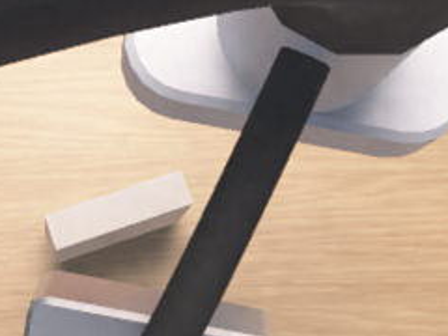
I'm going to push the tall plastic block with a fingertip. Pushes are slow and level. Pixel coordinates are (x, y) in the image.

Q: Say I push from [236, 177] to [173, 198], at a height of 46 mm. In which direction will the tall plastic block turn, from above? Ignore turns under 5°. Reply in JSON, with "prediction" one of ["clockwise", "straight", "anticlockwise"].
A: {"prediction": "straight"}

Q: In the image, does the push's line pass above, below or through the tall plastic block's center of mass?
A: Through it
